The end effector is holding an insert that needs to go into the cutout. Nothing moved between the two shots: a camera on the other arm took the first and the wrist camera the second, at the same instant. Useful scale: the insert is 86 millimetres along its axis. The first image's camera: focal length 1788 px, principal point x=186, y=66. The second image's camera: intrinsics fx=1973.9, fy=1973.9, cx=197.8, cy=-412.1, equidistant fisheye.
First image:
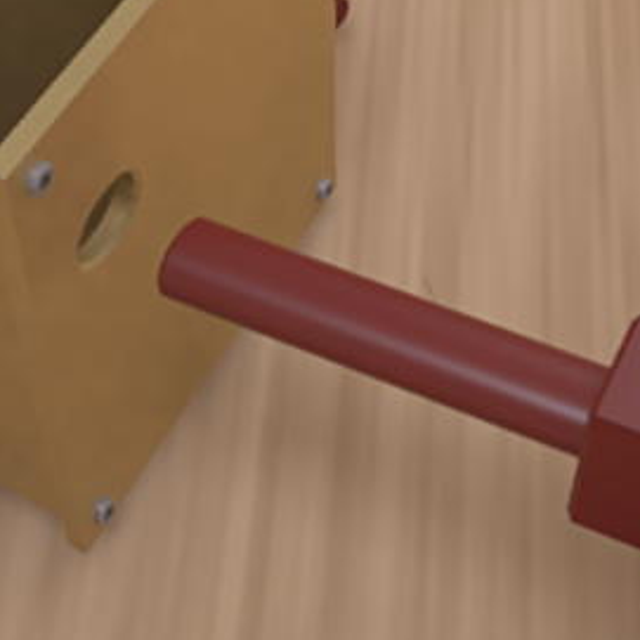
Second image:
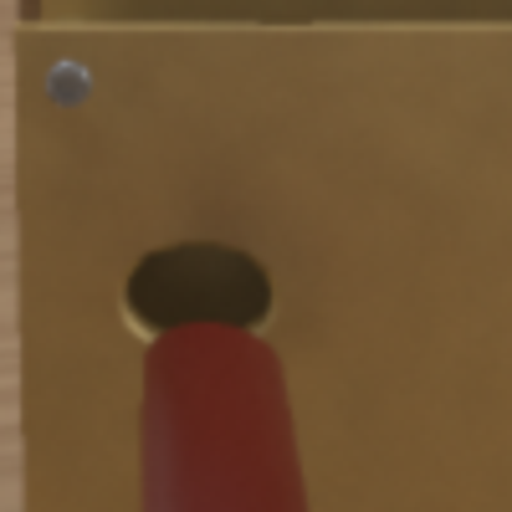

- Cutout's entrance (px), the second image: x=198, y=298
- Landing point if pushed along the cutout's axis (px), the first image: x=119, y=228

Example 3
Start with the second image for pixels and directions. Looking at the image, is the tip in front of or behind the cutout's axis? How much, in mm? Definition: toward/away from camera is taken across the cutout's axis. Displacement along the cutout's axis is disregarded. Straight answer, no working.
Behind, 3.7 mm

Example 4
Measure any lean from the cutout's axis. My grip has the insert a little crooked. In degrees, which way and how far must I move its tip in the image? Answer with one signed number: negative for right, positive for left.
-3°

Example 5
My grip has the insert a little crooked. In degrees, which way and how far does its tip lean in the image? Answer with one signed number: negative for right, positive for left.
3°
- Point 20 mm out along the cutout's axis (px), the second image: x=191, y=370
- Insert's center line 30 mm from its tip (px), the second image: x=224, y=496
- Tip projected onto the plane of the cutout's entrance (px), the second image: x=215, y=333
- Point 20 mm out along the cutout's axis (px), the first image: x=235, y=275

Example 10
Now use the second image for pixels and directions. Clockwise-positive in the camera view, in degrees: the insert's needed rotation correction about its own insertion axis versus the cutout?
-11°

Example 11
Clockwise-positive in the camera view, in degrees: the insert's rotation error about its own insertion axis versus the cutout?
11°
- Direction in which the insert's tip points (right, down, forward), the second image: [-0.02, 0.02, 1.00]
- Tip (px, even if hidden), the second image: x=213, y=367
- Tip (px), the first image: x=178, y=254
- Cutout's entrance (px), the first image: x=109, y=219
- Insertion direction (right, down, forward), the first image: [-0.86, -0.34, 0.39]
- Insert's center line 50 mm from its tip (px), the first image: x=524, y=385

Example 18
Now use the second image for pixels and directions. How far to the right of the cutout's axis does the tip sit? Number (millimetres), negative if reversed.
2.0

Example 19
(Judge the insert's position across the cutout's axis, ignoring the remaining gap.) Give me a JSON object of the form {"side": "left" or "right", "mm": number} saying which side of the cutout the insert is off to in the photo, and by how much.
{"side": "right", "mm": 2.0}
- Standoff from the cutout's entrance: 9.7 mm
